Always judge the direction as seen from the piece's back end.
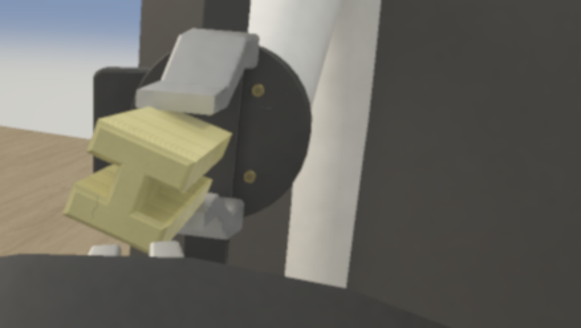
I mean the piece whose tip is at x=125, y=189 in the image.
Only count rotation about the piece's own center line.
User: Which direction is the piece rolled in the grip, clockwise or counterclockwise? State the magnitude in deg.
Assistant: Counterclockwise, 17.7 degrees
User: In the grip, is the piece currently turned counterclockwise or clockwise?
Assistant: Counterclockwise
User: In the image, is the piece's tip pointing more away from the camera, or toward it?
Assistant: Toward
